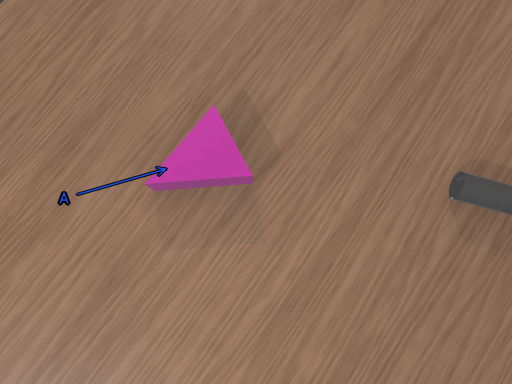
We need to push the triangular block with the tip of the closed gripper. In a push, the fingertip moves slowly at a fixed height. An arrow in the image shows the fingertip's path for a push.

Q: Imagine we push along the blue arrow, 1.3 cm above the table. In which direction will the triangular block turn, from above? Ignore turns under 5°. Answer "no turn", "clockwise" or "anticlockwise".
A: anticlockwise
